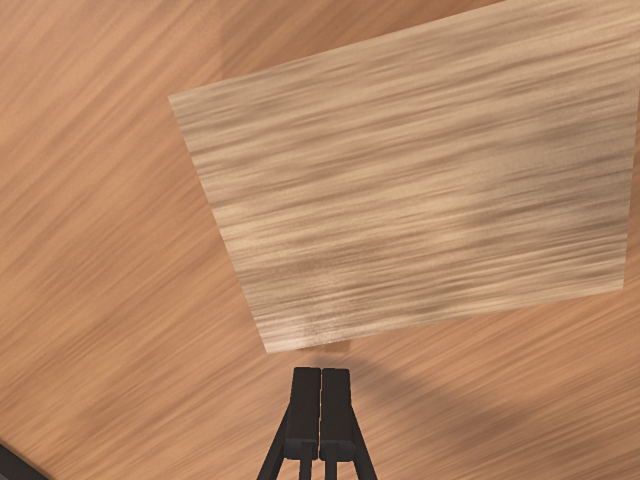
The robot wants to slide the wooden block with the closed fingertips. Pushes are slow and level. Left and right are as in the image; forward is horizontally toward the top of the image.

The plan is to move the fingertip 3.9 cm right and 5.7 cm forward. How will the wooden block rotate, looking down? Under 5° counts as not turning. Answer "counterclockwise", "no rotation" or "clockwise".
counterclockwise

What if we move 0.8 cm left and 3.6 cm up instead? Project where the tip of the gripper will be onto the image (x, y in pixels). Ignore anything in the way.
(289, 471)

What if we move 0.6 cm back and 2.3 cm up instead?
(319, 443)

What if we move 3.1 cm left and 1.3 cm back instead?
(239, 399)
